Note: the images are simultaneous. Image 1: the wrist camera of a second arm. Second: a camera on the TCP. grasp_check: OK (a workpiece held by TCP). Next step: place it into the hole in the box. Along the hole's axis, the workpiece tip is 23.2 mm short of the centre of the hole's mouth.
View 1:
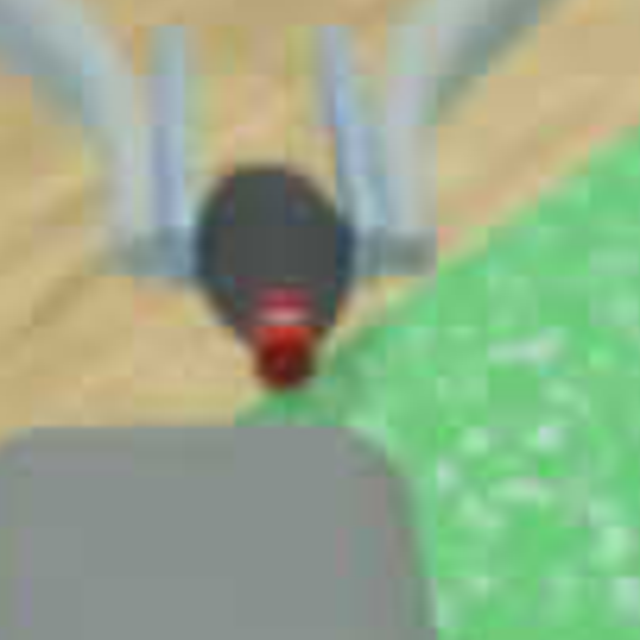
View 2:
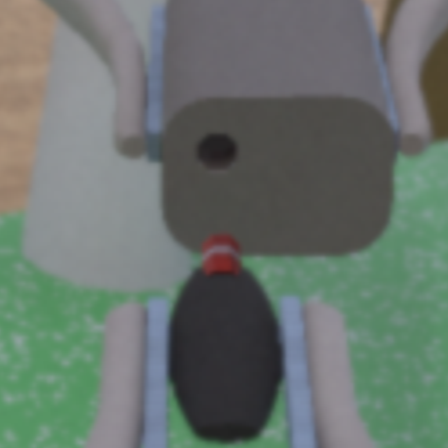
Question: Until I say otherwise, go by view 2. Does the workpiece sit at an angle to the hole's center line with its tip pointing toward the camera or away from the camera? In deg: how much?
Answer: 0°
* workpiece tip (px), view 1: (285, 366)
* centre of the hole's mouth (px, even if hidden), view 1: (303, 532)
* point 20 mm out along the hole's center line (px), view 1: (287, 387)
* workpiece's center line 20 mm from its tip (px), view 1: (271, 247)
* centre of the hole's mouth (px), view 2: (217, 152)
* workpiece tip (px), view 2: (221, 250)
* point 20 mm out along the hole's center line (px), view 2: (220, 235)
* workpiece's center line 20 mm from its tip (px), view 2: (224, 352)
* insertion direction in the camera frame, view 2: [0.00, -0.45, 0.89]
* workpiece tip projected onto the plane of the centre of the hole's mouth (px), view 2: (217, 152)
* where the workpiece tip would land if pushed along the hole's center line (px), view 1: (303, 532)
